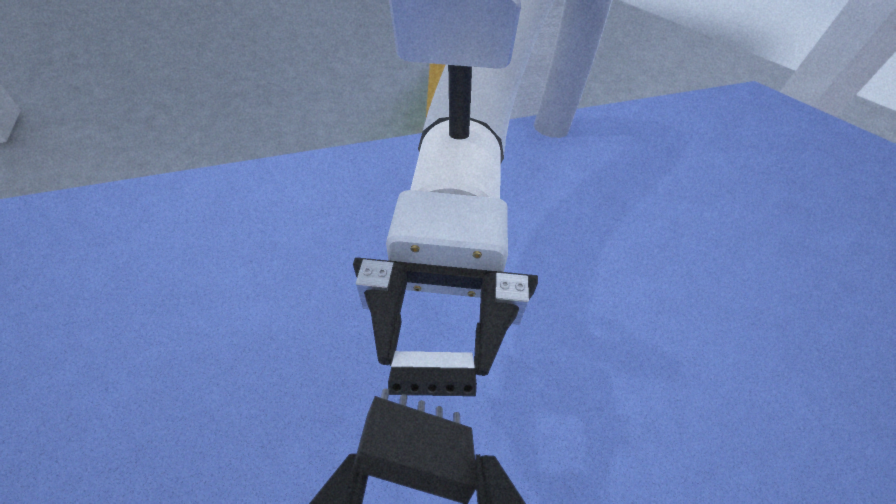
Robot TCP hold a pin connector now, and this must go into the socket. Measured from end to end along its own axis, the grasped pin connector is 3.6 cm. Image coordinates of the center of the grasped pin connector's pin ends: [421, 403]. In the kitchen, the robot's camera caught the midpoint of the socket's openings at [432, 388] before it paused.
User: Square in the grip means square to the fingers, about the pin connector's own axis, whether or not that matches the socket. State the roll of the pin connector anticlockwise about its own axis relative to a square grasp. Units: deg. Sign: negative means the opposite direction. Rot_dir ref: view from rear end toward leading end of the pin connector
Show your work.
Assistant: Across its leading end, its midline runs from [382, 390] to [459, 415]
Square in the fingers, that would run from [380, 402] to [462, 403]
So it's rolled about 21° clockwise
=> -21
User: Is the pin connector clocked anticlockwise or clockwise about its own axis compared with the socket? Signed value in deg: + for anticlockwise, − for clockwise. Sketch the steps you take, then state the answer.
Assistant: Across its leading end, its midline runs from [382, 390] to [459, 415]
Matched to the socket, that would run from [380, 402] to [462, 403]
So it's rolled about 21° clockwise
=> -21
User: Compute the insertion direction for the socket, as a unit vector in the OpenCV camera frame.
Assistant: [-0.01, -0.30, 0.96]
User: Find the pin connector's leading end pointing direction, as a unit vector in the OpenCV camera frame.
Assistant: [-0.01, -0.30, 0.96]
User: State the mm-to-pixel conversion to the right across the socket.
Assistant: 2.2
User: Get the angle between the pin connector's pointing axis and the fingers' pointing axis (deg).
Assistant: 0
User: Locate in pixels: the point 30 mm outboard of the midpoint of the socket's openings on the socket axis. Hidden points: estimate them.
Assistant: [430, 441]
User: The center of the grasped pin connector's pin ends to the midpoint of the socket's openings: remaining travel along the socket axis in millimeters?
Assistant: 9.6 mm
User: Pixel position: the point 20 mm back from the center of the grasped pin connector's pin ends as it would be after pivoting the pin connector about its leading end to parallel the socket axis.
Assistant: [418, 440]
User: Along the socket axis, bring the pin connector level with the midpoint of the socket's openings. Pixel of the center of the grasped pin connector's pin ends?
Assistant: [422, 388]
